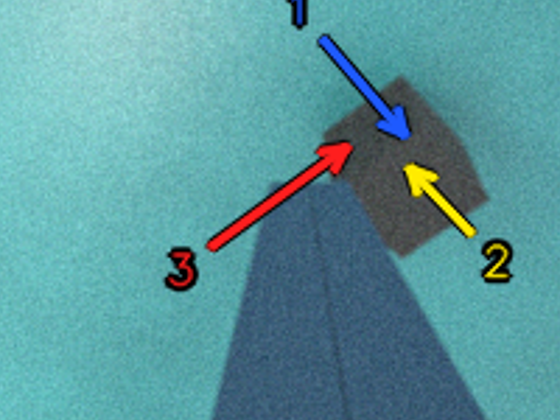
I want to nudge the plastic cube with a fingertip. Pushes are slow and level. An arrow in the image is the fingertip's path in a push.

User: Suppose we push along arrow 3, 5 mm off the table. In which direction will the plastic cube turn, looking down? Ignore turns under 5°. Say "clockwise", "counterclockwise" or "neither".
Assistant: clockwise
